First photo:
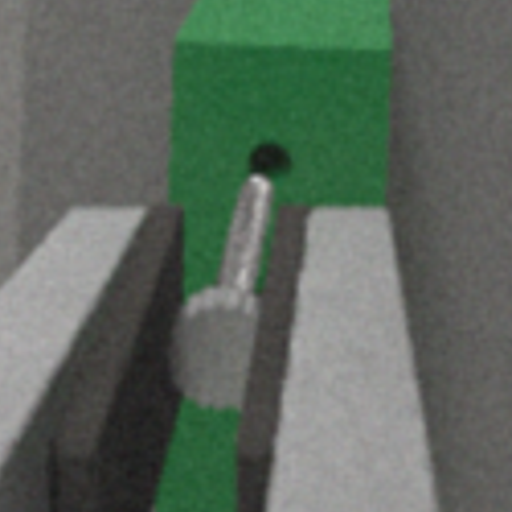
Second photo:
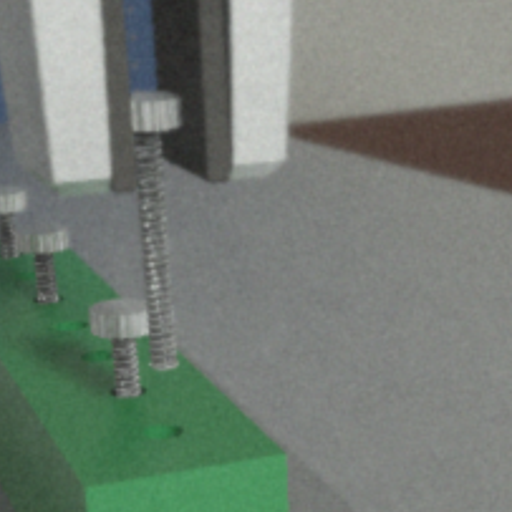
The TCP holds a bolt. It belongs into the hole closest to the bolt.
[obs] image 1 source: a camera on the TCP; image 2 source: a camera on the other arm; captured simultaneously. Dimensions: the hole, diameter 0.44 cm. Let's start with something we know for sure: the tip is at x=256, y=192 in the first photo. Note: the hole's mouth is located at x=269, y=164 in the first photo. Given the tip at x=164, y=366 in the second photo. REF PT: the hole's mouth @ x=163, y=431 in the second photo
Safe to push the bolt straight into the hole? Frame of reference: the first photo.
Not yet. Move the bolt 0.6 mm right. Then slide it straight in.
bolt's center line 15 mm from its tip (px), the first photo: x=238, y=271
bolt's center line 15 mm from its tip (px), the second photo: x=153, y=222
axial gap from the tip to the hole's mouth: 7.4 mm
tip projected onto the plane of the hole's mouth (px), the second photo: x=169, y=431
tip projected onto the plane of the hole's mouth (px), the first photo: x=264, y=161
